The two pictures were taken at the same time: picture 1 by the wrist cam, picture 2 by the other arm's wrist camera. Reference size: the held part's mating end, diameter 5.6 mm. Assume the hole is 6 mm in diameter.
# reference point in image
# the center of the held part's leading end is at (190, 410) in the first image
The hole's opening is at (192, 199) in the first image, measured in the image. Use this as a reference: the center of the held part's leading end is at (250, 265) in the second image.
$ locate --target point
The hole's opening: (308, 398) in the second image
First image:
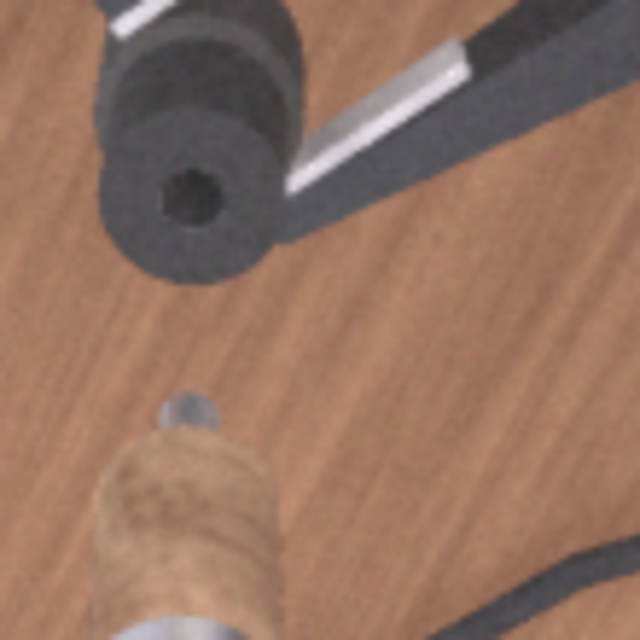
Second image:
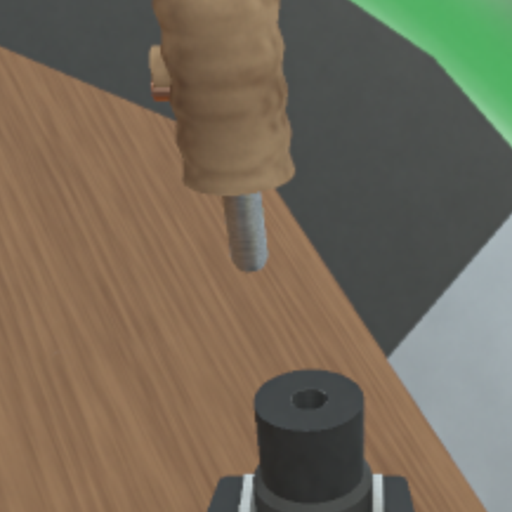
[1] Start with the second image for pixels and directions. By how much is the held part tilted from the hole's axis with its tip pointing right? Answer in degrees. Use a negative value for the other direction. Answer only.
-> 2

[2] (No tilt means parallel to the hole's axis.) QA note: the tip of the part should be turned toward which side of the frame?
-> Left

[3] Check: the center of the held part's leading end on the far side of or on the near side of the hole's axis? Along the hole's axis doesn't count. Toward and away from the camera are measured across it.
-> far side

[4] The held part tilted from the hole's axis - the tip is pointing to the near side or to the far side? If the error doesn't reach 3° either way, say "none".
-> none
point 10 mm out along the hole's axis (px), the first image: (188, 253)
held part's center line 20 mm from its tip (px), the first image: (187, 547)
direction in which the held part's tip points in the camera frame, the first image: [0.00, -0.73, 0.69]
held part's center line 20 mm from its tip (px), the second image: (233, 129)
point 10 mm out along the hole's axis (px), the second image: (306, 345)
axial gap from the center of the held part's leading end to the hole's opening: 20.7 mm
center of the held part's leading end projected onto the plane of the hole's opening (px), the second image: (261, 381)
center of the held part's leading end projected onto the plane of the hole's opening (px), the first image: (198, 292)
